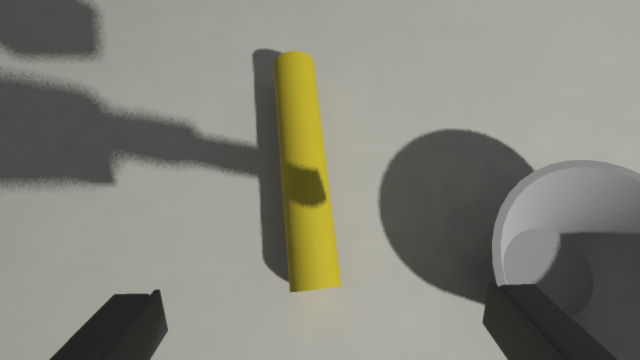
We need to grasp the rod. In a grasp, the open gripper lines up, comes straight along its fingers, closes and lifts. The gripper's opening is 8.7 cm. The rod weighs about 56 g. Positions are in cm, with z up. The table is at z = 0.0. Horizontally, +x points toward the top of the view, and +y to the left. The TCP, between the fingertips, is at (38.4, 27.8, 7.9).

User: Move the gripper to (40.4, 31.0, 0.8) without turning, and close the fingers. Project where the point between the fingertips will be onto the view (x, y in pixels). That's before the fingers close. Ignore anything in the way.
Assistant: (261, 254)

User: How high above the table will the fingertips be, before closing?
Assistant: 0.8 cm

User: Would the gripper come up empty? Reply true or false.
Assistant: false

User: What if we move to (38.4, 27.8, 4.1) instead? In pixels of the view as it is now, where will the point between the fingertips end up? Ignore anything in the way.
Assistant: (324, 298)

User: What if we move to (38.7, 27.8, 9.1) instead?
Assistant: (323, 299)
